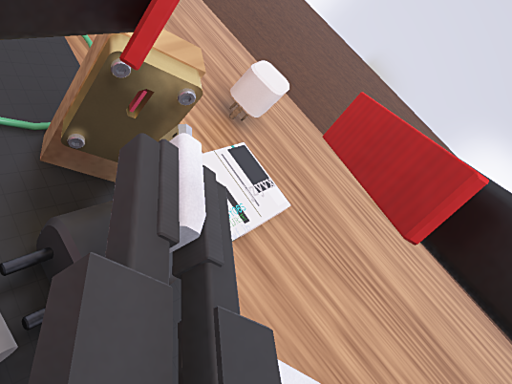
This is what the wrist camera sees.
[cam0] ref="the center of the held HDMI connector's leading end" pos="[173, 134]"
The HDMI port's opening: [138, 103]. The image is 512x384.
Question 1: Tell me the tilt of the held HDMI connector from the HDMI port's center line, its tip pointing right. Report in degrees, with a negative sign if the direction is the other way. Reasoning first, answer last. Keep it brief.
Tip at [173, 134]
10 mm back along its center line: [173, 154]
If it were straight, that would be at [175, 155]
The difference has a component of 2.5 px left
At about 2.93 px/mm, that's 2.5 / 2.93 = 0.9 mm
Its rear end leans asin(0.9 / 10) = 5° that way, so its tip points right
Final answer: 5
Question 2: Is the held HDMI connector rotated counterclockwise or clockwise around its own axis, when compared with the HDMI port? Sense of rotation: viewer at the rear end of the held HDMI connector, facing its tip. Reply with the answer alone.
Clockwise
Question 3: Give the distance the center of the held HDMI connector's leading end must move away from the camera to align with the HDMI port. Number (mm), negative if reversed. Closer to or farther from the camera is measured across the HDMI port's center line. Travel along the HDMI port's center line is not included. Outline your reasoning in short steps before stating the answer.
Tip at [173, 134], HDMI port at [138, 103]
Gap along the axis ≈ 12.0 mm
Pushed straight in, it lands at [170, 111]
Its miss has a component of 10.9 px farther from the camera
Scale that way ≈ 2.01 px/mm
Offset = 10.9 / 2.01 = 5.4 mm
Final answer: -5.4
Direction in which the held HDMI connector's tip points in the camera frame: [0.00, -0.73, 0.68]
